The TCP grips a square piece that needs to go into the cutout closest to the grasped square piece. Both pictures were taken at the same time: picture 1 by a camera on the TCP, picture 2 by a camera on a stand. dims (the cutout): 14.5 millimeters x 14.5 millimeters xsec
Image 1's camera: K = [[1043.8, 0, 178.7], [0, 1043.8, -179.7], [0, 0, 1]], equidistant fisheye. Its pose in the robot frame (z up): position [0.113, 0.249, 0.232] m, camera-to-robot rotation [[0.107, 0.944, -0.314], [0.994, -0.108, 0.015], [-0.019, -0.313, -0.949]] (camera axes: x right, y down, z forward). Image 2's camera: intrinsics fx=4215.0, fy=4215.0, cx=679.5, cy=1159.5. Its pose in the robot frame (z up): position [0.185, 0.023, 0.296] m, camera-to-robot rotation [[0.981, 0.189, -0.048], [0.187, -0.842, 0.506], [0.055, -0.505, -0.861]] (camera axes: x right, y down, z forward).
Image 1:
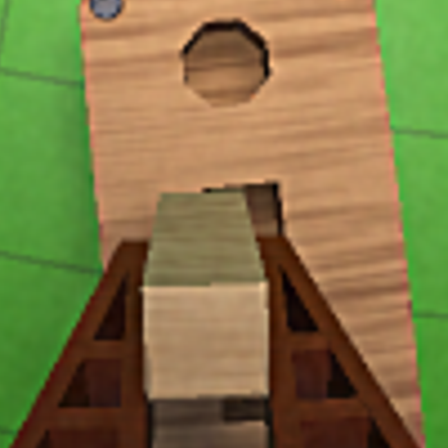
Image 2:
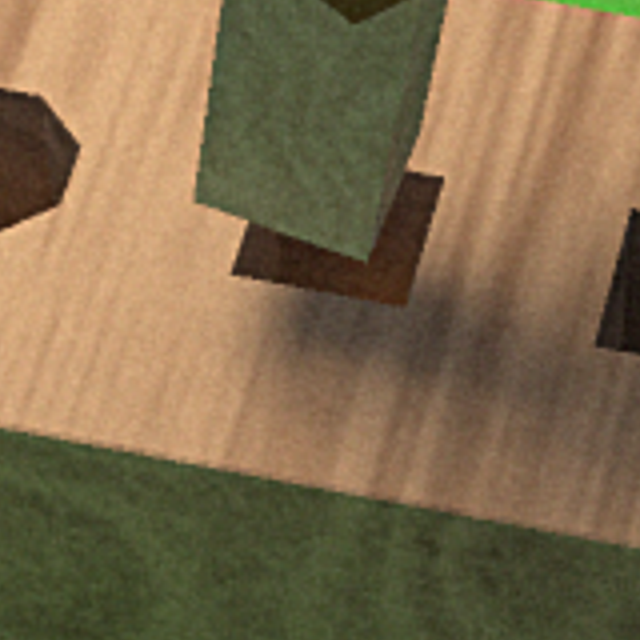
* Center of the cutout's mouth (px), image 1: [243, 223]
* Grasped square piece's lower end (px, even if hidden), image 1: [202, 230]
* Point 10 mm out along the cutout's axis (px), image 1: [246, 227]
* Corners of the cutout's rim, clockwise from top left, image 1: [200, 189], [278, 180], [287, 257], [208, 266]
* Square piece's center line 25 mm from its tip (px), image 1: [203, 266]
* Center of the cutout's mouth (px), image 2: [338, 225]
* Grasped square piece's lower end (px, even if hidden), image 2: [306, 173]
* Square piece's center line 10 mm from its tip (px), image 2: [322, 85]
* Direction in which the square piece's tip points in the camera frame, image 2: [-0.20, 0.46, 0.86]
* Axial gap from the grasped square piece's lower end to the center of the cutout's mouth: 13.7 mm
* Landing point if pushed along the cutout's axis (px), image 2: [310, 293]
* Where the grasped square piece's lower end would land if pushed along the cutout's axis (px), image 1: [202, 225]
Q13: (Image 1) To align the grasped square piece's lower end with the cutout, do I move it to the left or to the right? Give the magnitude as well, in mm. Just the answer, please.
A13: 7.6 mm right
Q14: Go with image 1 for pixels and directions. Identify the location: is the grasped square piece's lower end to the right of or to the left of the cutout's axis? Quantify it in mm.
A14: 7.6 mm left
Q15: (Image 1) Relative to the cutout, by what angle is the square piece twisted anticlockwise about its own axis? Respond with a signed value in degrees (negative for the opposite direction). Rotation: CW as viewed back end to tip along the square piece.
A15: -4
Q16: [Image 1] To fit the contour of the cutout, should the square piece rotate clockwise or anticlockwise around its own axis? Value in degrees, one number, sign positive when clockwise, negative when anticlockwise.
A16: -4
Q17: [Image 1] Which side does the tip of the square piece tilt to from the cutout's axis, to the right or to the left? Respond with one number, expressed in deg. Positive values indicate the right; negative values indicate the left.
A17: 0
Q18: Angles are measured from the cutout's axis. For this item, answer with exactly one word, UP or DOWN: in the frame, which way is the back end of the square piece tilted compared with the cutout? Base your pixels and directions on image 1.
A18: DOWN
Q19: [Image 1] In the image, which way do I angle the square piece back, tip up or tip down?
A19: Tip down
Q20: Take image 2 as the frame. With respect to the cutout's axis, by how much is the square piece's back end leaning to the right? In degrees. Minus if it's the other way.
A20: 8
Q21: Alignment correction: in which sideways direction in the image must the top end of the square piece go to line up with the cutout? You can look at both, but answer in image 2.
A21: Left
